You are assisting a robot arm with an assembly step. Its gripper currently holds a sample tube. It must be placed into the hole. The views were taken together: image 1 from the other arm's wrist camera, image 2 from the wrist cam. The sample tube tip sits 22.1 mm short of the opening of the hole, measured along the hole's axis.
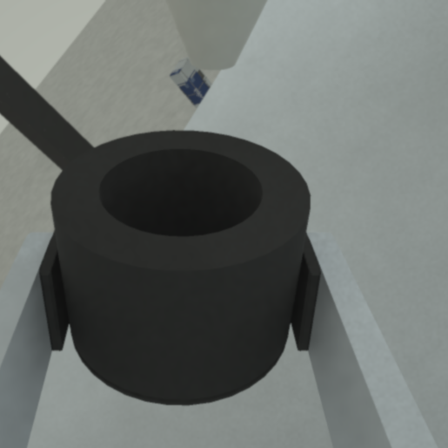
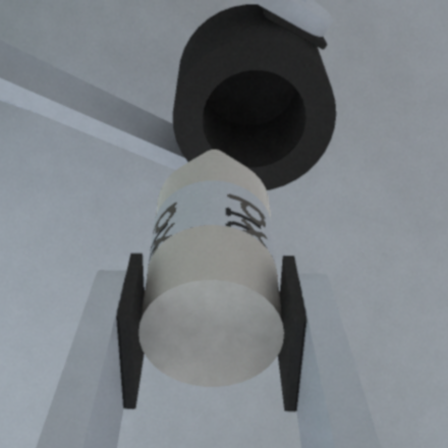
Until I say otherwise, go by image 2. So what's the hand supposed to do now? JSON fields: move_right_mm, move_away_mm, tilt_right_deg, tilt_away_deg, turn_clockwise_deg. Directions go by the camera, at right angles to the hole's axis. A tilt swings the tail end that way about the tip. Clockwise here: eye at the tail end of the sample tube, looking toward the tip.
{"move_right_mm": 9.1, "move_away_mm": 1.6, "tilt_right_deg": 0, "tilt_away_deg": 0, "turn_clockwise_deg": 0}
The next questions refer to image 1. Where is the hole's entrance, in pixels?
(180, 187)
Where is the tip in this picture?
(213, 62)
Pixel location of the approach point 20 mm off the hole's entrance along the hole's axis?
(181, 54)
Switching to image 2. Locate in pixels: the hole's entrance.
(254, 121)
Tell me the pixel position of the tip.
(214, 160)
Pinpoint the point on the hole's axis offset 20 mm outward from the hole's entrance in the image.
(257, 161)
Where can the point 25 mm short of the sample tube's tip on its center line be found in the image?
(213, 227)
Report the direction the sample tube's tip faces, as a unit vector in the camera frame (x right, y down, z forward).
[0.01, -0.61, 0.79]
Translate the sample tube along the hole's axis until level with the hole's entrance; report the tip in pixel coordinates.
(214, 116)
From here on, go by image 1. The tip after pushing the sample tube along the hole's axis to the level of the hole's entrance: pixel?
(206, 221)
